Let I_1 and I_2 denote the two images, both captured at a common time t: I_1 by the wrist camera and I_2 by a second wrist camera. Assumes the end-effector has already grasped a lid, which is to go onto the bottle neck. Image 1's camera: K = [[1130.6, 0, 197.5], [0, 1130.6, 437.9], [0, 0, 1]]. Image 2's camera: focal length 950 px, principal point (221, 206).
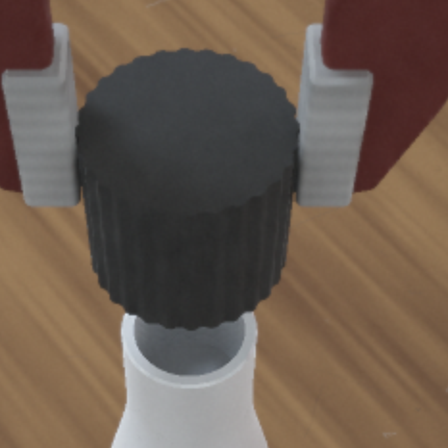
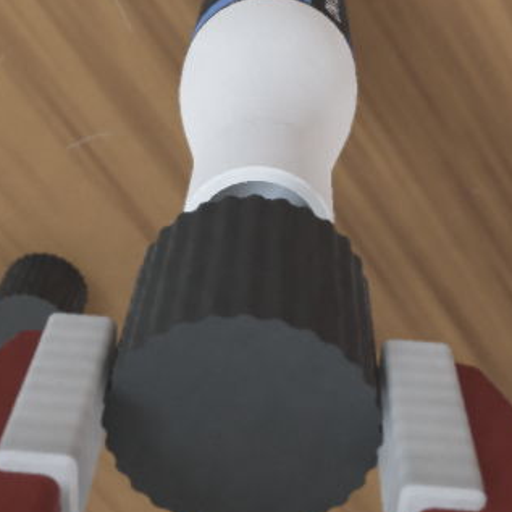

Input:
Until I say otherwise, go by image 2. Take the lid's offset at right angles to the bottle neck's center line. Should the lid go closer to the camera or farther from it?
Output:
Farther
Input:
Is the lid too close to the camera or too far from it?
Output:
Too close
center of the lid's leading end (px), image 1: (188, 249)
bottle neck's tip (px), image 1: (189, 328)
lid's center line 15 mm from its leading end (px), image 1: (187, 157)
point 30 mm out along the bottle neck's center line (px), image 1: (188, 161)
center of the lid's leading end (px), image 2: (252, 296)
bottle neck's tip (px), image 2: (257, 236)
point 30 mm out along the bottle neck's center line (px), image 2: (243, 418)
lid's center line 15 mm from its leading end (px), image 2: (243, 397)
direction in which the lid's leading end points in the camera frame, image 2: [0.07, -0.47, 0.88]
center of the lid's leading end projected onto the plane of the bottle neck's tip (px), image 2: (257, 225)
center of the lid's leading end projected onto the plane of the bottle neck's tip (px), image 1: (188, 319)
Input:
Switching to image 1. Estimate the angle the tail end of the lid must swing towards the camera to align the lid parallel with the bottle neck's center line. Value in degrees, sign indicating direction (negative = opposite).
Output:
0.0
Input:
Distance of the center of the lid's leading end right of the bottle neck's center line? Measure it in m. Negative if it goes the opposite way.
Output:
-0.0001
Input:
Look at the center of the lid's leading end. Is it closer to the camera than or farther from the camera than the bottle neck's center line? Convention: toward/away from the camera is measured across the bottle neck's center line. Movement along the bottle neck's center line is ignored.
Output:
farther
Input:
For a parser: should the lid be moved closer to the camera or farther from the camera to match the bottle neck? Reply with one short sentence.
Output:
It should be moved closer to the camera.
